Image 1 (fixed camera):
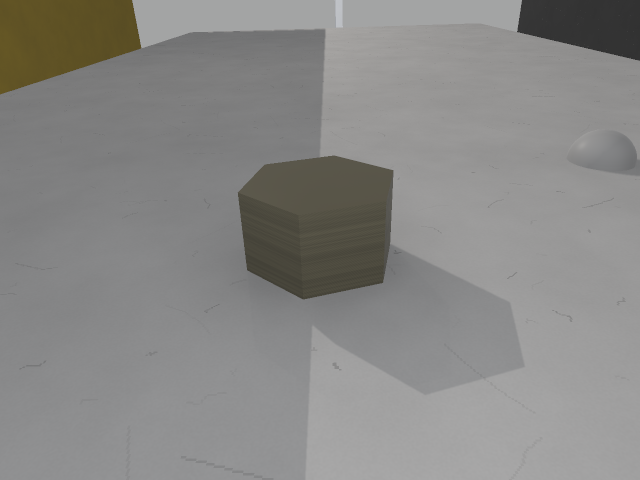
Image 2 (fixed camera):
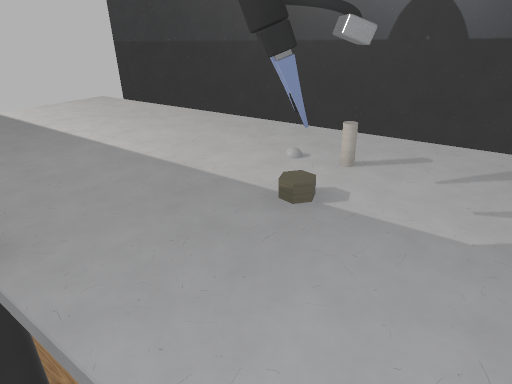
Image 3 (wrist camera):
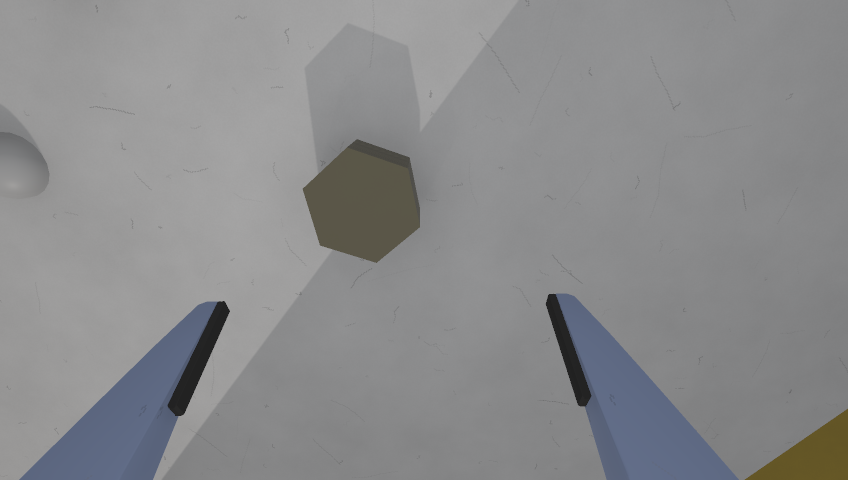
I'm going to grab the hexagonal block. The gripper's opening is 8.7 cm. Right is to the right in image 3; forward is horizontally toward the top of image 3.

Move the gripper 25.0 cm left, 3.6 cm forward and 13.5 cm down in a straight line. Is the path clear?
No
